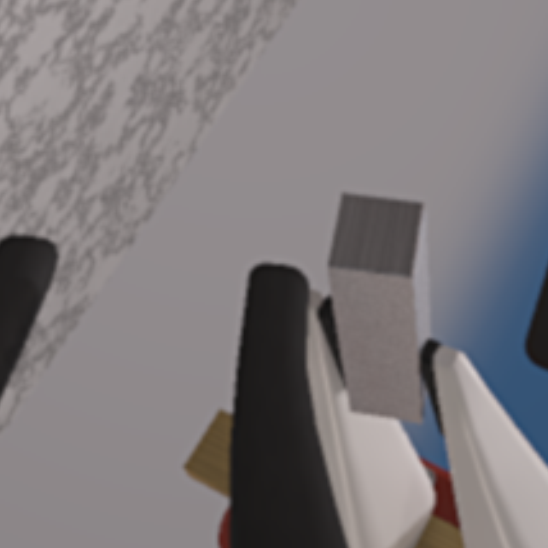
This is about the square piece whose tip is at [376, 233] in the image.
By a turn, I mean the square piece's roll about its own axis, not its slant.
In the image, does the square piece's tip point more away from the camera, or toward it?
Toward
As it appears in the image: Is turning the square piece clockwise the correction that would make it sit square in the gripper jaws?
Yes
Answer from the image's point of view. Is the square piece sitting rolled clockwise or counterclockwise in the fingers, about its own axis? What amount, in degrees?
19° counterclockwise
